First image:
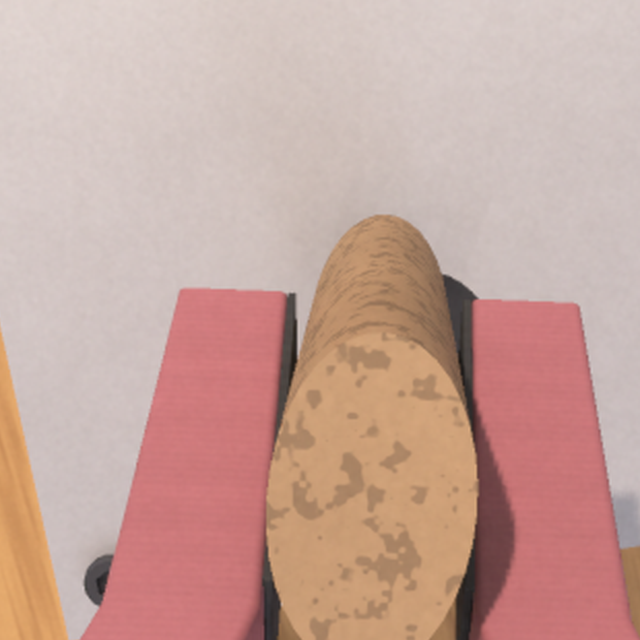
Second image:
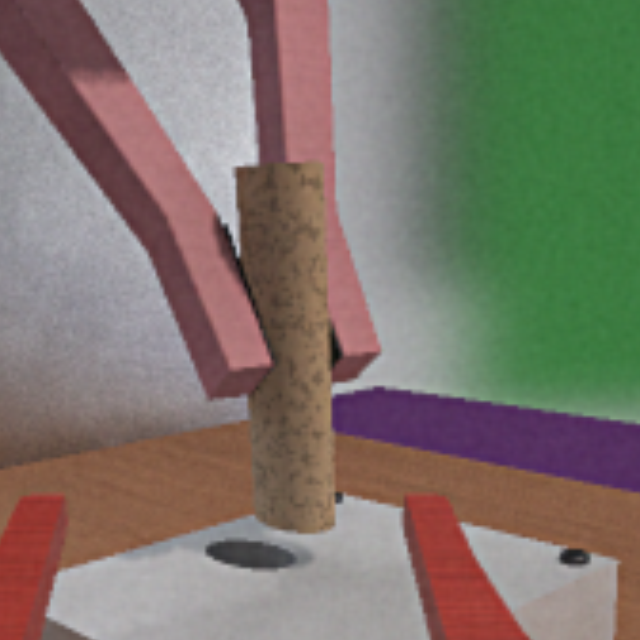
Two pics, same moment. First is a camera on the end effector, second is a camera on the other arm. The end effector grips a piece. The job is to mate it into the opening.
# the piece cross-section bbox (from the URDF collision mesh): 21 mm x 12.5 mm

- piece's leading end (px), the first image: (378, 328)
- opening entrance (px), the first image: (442, 382)
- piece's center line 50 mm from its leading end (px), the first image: (373, 459)
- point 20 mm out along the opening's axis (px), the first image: (448, 429)
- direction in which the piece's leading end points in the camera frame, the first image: [0.00, -0.19, 0.98]
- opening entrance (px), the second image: (249, 554)
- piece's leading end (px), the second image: (294, 518)
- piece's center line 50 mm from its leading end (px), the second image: (281, 236)
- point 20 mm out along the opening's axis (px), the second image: (243, 450)
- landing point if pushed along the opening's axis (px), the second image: (296, 556)
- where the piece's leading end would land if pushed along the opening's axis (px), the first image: (379, 315)
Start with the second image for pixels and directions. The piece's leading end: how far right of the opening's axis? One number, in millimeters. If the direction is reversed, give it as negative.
+9
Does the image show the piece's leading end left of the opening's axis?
no
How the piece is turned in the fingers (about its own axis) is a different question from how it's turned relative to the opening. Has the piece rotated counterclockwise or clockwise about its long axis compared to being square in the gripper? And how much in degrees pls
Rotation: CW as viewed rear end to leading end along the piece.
clockwise, 2°
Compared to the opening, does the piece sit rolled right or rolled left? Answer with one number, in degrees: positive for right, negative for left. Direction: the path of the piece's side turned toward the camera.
-14
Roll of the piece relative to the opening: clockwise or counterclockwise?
clockwise
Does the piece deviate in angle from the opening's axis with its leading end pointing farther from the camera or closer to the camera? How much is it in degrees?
0°
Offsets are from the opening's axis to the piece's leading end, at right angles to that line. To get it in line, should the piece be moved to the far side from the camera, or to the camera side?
To the far side from the camera, 3 mm.
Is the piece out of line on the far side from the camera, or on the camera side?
On the camera side, 3 mm.
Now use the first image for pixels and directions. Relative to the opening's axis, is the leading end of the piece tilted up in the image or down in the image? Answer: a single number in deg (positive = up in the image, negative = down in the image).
0
